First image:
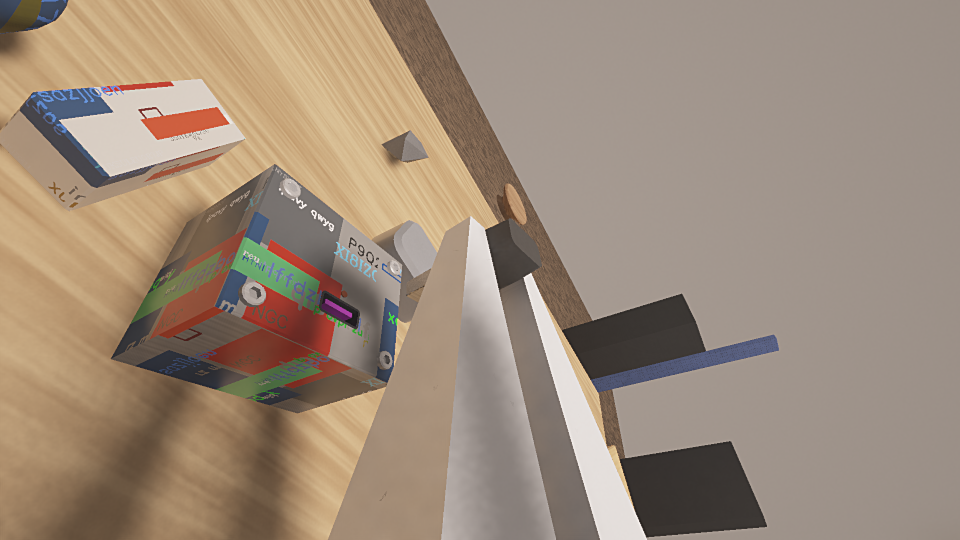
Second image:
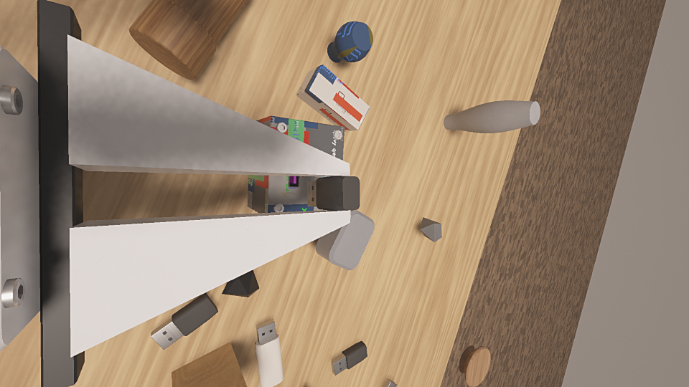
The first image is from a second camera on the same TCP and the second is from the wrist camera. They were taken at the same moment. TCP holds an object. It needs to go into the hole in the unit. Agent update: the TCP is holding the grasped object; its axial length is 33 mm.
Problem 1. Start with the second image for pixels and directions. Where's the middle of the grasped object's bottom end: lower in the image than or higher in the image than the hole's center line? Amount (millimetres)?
lower, 7.6 mm
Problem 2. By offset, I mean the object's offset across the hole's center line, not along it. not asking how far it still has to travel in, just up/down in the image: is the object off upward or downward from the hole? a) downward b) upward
a
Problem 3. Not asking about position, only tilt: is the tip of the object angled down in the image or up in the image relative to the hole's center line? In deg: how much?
down, 7°
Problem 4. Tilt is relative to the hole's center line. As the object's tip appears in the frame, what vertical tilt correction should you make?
Tip tilted up
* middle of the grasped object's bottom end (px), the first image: (422, 298)
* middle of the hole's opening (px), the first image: (340, 310)
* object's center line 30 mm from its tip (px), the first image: (516, 247)
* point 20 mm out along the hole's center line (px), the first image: (398, 286)
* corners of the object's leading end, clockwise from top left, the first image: (406, 281), (437, 300), (437, 314), (405, 296)
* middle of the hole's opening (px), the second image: (294, 174)
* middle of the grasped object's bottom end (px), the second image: (311, 193)
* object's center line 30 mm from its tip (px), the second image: (347, 193)
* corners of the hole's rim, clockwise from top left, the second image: (290, 163), (298, 163), (297, 186), (289, 186)
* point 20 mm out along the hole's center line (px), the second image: (310, 177)
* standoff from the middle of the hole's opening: 21.8 mm
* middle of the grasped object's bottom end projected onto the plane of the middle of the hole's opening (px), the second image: (293, 188)
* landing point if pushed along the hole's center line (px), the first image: (360, 322)
